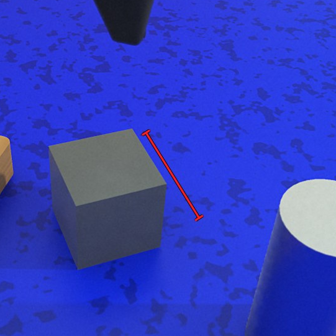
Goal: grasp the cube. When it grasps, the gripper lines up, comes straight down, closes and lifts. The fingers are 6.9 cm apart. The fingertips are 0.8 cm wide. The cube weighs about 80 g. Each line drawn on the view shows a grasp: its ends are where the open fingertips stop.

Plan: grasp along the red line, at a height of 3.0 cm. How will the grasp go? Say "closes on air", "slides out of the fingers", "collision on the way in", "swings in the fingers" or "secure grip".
closes on air
